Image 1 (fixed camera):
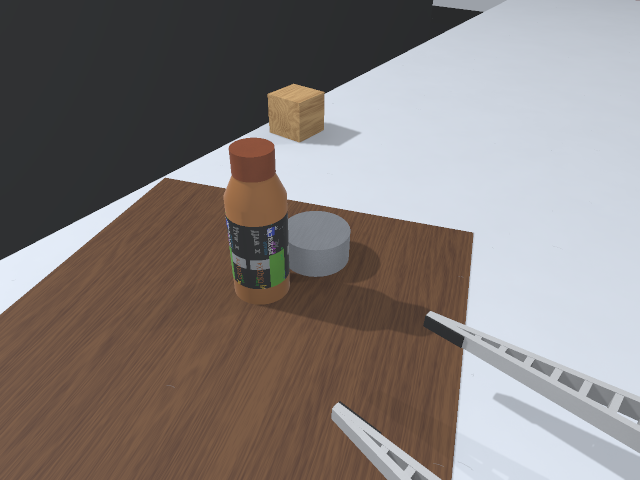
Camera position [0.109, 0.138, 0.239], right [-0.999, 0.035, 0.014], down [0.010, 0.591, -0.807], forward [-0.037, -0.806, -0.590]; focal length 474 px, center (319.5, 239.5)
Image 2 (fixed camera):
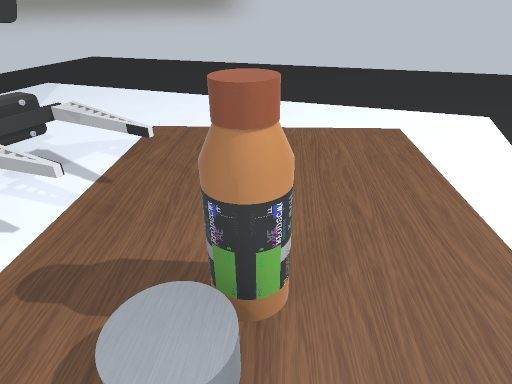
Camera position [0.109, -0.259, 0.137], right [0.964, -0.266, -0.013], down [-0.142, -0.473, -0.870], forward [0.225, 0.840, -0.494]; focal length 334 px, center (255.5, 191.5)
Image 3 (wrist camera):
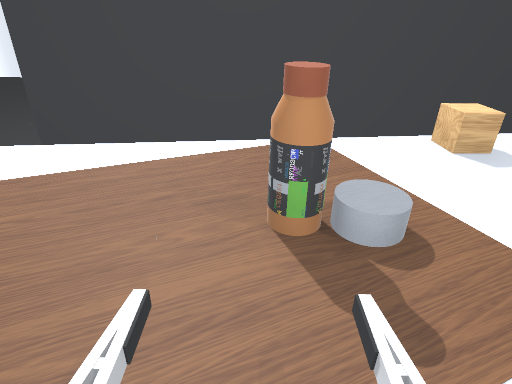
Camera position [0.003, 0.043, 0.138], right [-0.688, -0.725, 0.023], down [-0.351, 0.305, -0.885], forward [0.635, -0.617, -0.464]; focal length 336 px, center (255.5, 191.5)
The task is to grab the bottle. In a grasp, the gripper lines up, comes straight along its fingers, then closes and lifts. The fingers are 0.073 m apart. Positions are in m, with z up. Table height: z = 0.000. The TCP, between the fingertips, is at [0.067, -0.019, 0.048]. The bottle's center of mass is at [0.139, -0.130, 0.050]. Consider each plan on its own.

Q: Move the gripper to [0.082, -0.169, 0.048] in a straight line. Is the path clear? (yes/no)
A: yes

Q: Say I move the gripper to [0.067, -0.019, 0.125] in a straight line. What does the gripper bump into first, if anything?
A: Nothing

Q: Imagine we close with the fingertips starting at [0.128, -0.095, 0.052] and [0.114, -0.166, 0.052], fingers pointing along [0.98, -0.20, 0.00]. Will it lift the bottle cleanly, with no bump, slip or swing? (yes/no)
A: no
